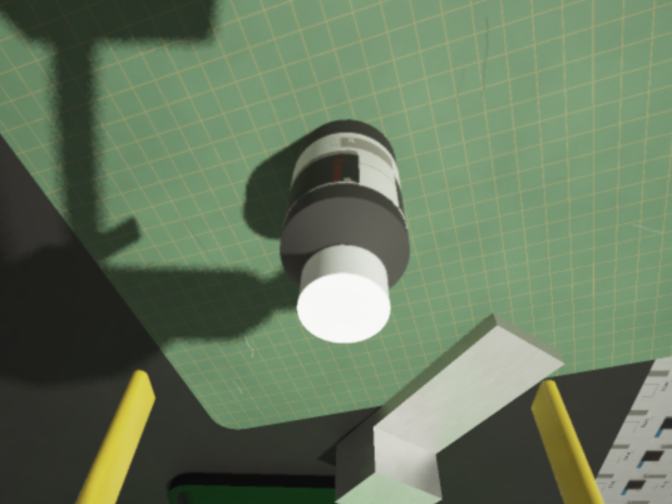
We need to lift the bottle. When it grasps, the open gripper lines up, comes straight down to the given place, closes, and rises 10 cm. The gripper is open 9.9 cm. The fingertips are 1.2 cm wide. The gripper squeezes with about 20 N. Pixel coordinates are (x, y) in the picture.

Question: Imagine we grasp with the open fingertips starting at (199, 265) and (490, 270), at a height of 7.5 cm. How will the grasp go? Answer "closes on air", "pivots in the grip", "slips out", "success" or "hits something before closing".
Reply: success
